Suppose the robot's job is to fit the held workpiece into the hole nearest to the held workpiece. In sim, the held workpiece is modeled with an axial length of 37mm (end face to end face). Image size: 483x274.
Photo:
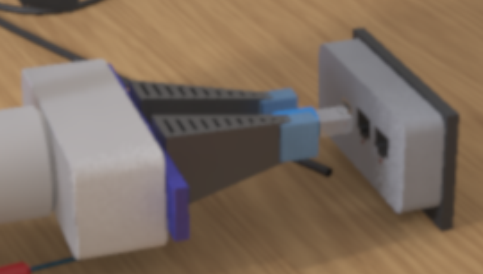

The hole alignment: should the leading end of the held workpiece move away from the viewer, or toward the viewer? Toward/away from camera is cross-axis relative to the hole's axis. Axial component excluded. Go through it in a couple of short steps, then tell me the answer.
Tip at [347, 118], hole at [363, 123]
Gap along the axis ≈ 8.4 mm
Pushed straight in, it lands at [366, 115]
Its miss has a component of 4.0 px toward the viewer
Scale that way ≈ 0.86 px/mm
Offset = 4.0 / 0.86 = 4.7 mm
Answer: Away

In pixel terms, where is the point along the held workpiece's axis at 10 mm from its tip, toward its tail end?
[325, 122]

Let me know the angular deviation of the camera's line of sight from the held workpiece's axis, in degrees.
70

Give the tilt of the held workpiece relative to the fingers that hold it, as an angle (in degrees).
0

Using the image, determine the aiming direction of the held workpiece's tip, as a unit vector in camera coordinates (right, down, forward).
[0.94, -0.14, 0.31]

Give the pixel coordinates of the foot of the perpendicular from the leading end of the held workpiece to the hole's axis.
[345, 126]
